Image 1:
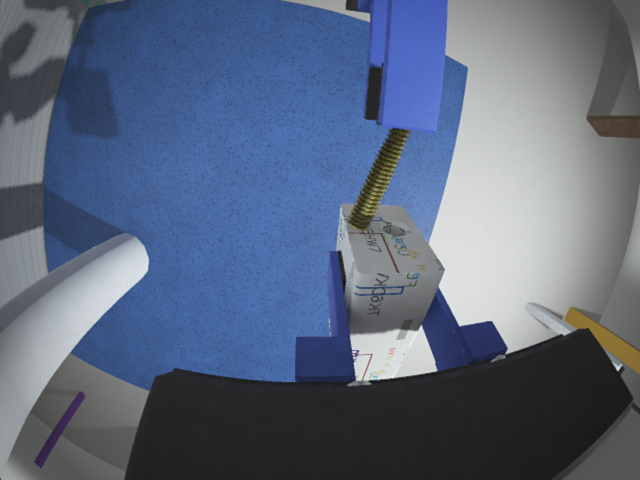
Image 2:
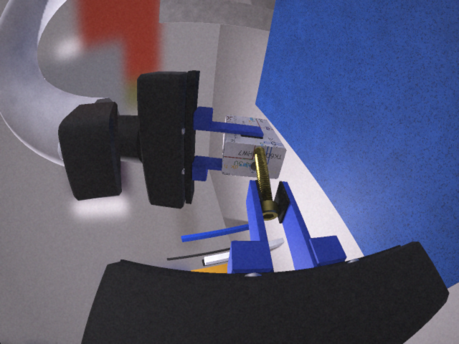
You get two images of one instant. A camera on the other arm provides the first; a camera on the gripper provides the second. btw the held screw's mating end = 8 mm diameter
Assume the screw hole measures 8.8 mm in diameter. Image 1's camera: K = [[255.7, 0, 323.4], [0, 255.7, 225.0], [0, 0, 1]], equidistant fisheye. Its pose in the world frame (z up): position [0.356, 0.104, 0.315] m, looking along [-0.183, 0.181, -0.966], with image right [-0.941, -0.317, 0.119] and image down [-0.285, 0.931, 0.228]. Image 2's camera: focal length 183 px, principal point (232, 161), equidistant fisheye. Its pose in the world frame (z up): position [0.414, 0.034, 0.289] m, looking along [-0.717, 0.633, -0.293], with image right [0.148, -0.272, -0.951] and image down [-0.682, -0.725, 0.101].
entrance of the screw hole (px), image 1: (394, 227)
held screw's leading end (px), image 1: (356, 225)
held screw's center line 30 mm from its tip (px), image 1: (394, 144)
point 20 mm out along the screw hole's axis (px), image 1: (405, 175)
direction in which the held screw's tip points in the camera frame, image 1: [-0.35, 0.83, 0.44]
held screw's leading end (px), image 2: (259, 150)
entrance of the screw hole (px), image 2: (256, 167)
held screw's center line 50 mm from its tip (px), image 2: (267, 214)
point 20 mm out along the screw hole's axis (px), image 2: (260, 182)
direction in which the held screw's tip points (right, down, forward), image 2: [0.00, -0.73, 0.68]
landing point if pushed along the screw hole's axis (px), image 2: (258, 149)
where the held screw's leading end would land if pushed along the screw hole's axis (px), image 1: (356, 228)

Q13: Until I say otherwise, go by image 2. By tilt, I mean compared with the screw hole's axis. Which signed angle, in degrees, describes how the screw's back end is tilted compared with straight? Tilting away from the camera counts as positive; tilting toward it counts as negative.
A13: +15.8°

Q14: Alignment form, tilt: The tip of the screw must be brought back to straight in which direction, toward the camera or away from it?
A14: The tip must be brought back 15.8° away from the camera.

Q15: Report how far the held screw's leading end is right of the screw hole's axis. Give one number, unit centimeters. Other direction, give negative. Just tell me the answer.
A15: 0.53

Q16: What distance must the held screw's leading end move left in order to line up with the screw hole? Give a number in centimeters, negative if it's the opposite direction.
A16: 0.53

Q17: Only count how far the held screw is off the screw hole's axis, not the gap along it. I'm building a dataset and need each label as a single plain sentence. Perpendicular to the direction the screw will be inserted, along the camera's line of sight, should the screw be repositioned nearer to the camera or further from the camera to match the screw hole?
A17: It should be repositioned further from the camera.

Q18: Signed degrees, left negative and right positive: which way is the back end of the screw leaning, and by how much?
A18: -6.7°
